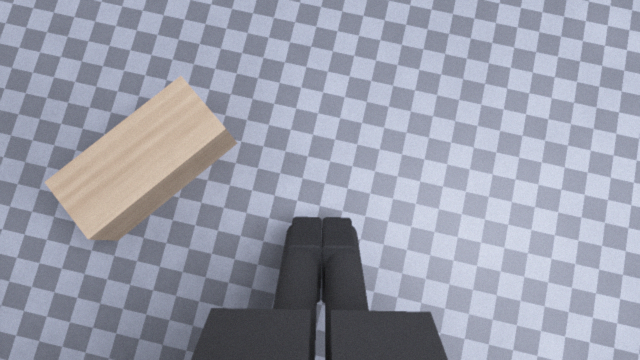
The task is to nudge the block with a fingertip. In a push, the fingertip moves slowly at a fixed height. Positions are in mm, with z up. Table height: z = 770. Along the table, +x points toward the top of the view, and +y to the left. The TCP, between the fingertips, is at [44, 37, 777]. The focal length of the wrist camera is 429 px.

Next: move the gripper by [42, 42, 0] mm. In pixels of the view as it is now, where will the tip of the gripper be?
[203, 125]

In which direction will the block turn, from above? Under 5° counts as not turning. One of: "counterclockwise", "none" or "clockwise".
counterclockwise
